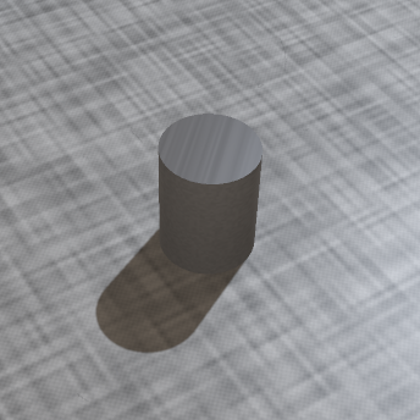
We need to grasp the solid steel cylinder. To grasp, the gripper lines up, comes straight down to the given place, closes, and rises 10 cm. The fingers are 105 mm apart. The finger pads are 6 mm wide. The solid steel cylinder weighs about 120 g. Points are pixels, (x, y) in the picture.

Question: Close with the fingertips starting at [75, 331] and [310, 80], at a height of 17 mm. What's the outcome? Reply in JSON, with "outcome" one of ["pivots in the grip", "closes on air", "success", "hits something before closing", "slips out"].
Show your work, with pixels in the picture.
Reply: Way in: clear.
The fingers overlap it by 15 mm from their tips.
Width at the pads: 24 mm
Once gripped, the pads press on it head-on.
Weight: about 120 g
Center of mass: [208, 194], 1 mm horizontally from the middle of where it's gripped
The pads can hold that.
Answer: {"outcome": "success"}
